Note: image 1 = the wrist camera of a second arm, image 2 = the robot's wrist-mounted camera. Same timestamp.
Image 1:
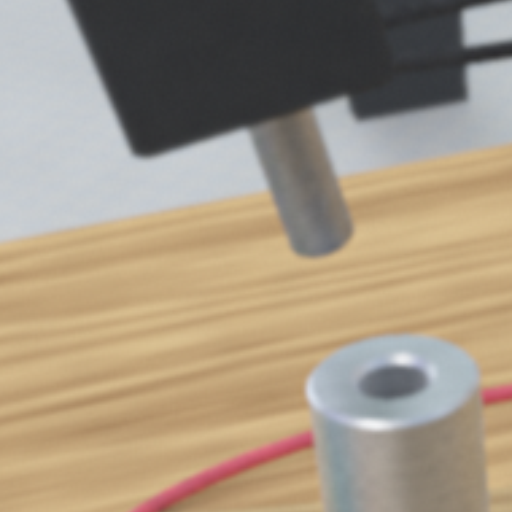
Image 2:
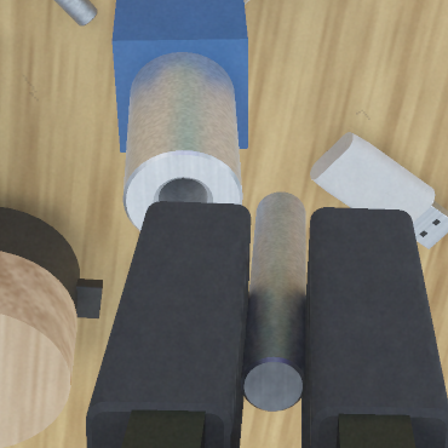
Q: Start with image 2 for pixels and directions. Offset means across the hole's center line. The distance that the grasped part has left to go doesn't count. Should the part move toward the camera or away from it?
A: away
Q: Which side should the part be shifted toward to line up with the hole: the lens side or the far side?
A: the far side
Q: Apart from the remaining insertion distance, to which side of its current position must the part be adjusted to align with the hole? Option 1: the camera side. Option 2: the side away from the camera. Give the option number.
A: 2
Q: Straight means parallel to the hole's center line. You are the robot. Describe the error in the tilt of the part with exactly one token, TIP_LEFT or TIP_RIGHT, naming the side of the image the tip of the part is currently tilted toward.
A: TIP_RIGHT
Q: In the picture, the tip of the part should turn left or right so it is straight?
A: left
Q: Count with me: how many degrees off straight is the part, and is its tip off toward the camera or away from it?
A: 11 degrees, away from the camera.
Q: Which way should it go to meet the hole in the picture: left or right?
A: Left
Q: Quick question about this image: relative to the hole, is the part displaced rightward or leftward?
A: It's displaced rightward.
